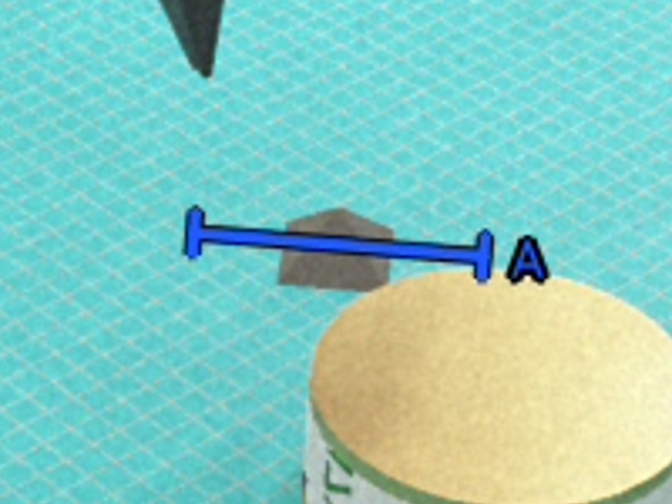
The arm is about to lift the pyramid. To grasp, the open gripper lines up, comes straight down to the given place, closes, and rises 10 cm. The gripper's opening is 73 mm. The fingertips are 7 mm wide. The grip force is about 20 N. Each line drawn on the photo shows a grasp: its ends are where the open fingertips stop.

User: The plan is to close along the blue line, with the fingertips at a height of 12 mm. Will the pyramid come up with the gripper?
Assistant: No
